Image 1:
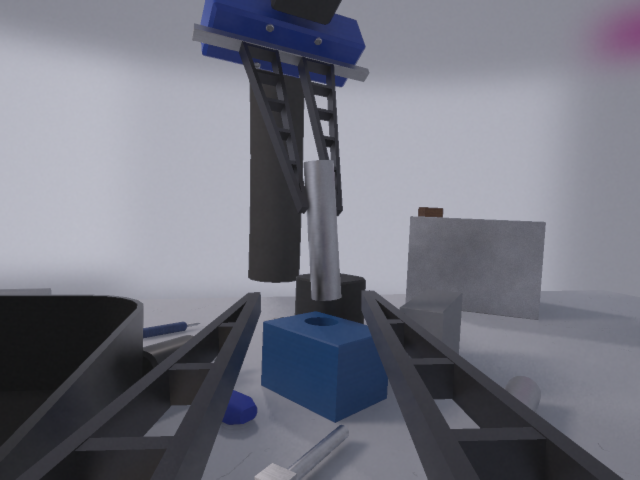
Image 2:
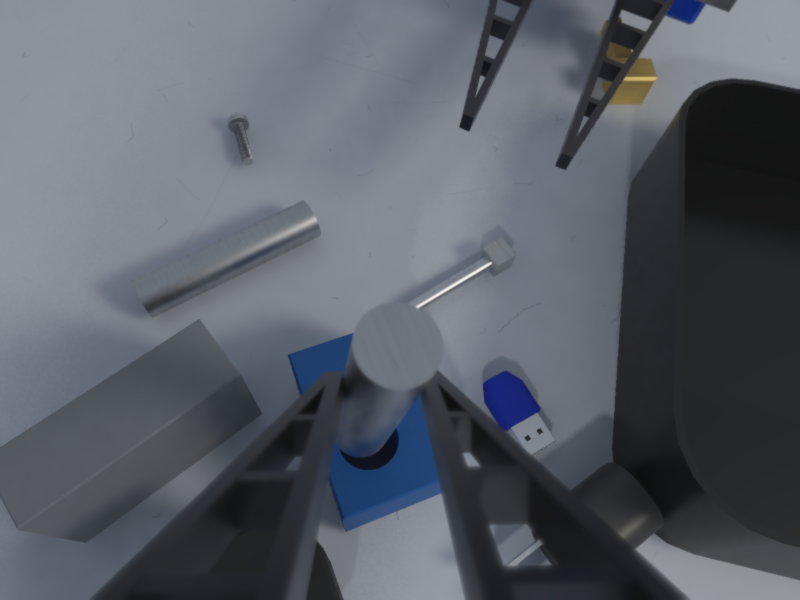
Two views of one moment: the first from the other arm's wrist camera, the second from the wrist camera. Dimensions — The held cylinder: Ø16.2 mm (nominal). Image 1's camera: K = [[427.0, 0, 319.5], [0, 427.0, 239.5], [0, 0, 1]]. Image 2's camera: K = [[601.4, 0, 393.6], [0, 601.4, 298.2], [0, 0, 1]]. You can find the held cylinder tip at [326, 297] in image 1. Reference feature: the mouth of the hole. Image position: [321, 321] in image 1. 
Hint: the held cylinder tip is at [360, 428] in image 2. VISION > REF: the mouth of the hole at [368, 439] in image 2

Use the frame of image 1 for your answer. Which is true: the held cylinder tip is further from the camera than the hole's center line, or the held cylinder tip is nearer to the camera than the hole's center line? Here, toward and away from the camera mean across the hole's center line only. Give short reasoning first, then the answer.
Image 1: tip at [326, 297], hole at [321, 321]
Image 2: tip at [360, 428], hole at [368, 439]
Let g be the gap along the axis, d the offset away from image 1's camera, and s the offset to the right in image 1
s ≈ 2.2 mm
In image 1 it looks 12.8 mm out along the axis: 0.97 g + 0.25 d = 12.8
In image 2 it looks 2.8 mm out along the axis: 0.23 g - 0.89 d + 0.38 s = 2.8
Solving: g = 12.9 mm, d = 1.1 mm
Answer: Further
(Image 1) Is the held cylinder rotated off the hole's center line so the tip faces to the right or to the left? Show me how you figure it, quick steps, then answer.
Tip at [326, 297]
50 mm back along its center line: [321, 206]
If it were straight, that would be at [330, 205]
The difference has a component of 9.5 px to the left
At about 1.86 px/mm, that's 9.5 / 1.86 = 5.1 mm
Its top leans asin(5.1 / 50) = 6° that way, so its tip points to the right
Answer: Right
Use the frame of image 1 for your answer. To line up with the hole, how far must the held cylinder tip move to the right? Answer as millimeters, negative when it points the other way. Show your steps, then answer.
Tip at [326, 297], hole at [321, 321]
Gap along the axis ≈ 13.0 mm
Pushed straight in, it lands at [325, 321]
Its miss has a component of 4.1 px to the right
Scale that way ≈ 1.83 px/mm
Offset = 4.1 / 1.83 = 2.2 mm
Answer: -2.2
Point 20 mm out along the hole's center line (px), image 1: [322, 285]
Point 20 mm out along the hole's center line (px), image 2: [369, 422]
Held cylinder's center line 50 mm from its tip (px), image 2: [381, 381]
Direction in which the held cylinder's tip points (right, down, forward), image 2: [-0.14, 0.40, 0.91]
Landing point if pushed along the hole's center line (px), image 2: [360, 439]
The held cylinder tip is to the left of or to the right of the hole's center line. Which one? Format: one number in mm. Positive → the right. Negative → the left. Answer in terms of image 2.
-2.5
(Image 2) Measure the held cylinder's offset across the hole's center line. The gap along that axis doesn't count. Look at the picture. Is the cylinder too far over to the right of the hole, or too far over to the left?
left
